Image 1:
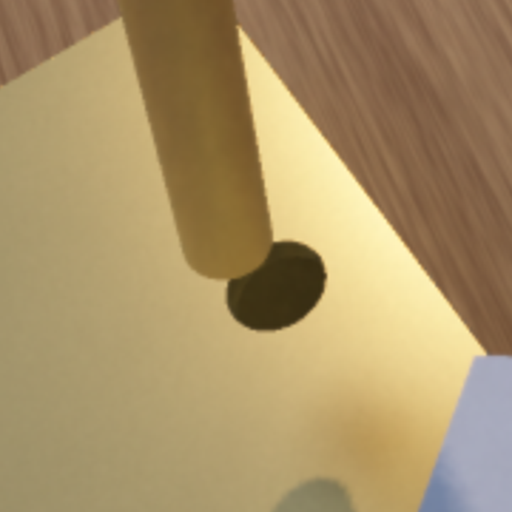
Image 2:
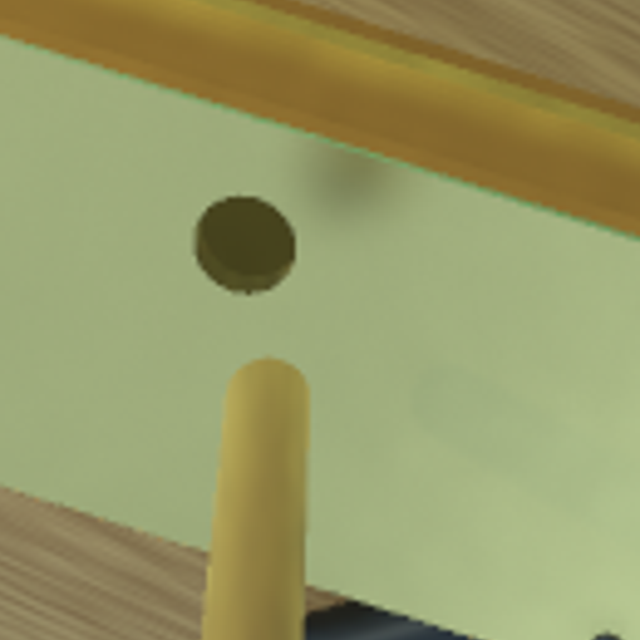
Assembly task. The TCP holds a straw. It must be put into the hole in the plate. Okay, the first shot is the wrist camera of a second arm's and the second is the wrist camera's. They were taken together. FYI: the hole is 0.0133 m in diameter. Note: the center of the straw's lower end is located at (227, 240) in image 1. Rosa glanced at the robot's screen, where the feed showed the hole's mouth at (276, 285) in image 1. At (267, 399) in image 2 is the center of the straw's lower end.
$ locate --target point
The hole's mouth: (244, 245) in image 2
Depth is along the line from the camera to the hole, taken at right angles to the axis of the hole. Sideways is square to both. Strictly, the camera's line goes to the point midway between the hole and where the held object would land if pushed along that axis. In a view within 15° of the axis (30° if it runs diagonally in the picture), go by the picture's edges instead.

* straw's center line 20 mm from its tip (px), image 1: (209, 155)
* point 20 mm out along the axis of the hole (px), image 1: (229, 214)
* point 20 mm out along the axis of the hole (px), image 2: (212, 323)
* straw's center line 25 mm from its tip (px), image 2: (261, 488)
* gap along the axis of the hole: 29 mm
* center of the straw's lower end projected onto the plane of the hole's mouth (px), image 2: (310, 280)
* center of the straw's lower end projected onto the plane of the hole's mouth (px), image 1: (298, 343)

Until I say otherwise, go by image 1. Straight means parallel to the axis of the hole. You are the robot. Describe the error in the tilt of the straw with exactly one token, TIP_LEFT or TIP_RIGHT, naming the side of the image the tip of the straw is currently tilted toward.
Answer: TIP_LEFT

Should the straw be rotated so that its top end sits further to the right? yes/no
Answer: no

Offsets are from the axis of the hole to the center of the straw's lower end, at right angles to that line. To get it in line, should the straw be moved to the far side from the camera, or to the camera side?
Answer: To the far side from the camera, 9 mm.

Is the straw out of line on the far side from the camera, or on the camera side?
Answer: On the camera side, 9 mm.
